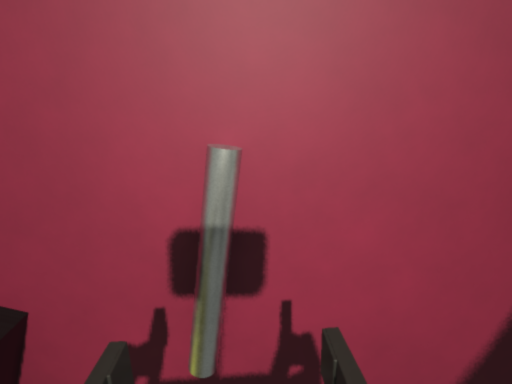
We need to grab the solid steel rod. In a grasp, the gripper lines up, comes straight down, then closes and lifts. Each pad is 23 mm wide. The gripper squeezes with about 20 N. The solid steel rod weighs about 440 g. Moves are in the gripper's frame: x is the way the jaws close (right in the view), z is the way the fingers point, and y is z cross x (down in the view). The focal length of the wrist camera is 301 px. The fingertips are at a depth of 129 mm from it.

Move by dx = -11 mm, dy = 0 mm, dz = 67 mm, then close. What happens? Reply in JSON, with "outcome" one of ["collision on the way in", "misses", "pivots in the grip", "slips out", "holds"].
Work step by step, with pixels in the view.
Open fingertips: (150, 277) and (277, 270)
Their height above the table: 19 mm
Way in: clear.
The fingers overlap it by 2 mm from their tips.
They meet a corner or a slope.
That's too steep for friction to hold.
Answer: {"outcome": "slips out"}
